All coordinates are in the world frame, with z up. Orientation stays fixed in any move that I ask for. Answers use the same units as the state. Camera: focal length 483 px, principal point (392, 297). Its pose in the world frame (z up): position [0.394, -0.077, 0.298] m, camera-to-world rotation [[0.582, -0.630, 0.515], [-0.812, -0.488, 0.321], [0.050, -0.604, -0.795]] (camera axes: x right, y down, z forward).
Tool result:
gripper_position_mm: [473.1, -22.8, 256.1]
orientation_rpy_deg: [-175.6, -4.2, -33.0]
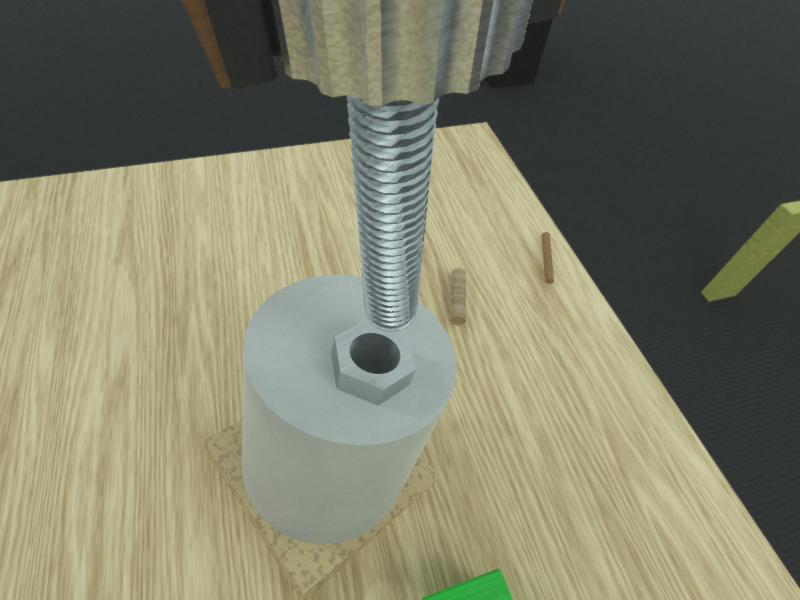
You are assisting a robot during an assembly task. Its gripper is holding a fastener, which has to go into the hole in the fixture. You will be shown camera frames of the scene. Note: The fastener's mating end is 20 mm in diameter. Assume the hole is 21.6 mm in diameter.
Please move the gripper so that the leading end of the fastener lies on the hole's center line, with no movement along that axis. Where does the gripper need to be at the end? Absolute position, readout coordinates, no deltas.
[473.8, -21.6, 256.0]
